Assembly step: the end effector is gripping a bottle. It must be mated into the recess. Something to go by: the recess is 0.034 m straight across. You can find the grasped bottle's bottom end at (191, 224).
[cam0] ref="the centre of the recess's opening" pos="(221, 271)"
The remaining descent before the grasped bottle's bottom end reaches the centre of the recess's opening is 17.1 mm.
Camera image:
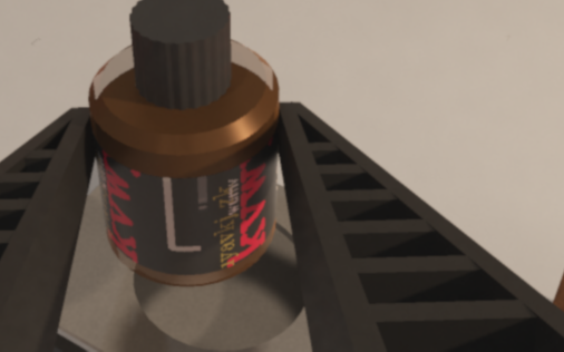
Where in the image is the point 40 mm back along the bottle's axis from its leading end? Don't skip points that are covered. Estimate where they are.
(181, 40)

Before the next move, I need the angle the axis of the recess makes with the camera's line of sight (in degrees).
38.9°

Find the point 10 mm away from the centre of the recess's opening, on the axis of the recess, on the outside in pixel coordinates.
(223, 236)

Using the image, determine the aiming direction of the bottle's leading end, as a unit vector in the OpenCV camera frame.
[0.02, 0.83, 0.56]

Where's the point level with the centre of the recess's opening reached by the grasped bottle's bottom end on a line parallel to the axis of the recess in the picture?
(190, 287)

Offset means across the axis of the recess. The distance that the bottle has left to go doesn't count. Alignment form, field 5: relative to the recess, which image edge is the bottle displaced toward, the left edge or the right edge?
Left edge

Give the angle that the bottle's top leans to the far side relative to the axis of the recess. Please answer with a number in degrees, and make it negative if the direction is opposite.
0.2

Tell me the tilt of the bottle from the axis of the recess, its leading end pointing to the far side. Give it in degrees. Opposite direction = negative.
-0.2

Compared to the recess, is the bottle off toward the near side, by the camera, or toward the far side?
Toward the near side, 4 mm.

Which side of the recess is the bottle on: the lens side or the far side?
the lens side

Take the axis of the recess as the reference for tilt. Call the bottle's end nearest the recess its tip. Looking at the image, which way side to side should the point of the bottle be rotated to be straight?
Left

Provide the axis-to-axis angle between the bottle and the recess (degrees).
2.7°
